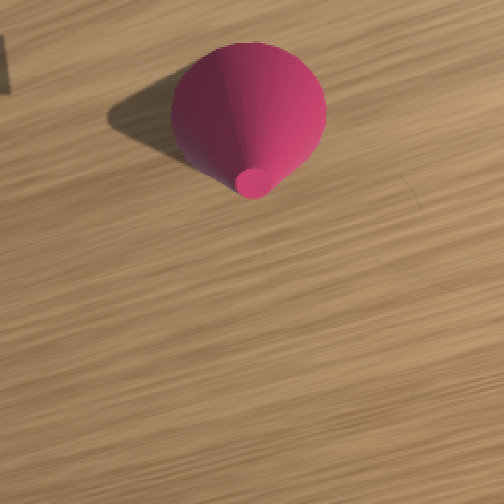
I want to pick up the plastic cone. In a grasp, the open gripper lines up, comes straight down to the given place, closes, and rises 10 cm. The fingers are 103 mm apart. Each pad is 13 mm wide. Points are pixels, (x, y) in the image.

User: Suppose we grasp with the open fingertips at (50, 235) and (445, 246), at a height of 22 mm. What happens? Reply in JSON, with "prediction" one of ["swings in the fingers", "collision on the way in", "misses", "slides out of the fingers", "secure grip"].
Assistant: {"prediction": "misses"}
